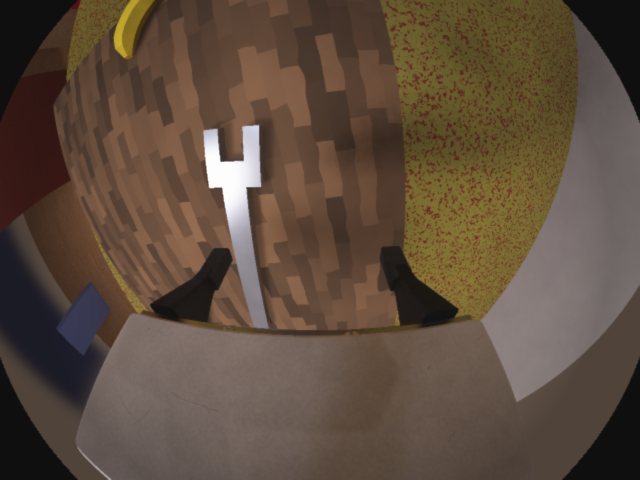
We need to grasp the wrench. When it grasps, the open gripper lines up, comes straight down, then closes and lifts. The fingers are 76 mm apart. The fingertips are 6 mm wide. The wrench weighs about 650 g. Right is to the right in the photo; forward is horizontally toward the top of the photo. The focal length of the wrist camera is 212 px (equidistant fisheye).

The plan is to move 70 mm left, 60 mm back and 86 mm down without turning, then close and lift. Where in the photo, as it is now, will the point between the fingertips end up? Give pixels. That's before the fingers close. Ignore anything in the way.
(244, 249)

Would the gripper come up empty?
No.

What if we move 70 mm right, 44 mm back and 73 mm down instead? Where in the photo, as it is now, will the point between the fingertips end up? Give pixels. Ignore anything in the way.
(387, 243)

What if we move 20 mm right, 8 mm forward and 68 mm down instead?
(336, 190)

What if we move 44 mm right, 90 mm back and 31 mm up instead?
(369, 378)

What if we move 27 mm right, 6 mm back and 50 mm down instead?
(347, 218)

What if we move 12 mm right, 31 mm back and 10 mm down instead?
(326, 283)

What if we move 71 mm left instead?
(181, 251)

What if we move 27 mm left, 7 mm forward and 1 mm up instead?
(247, 243)

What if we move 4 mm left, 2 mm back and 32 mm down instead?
(301, 225)
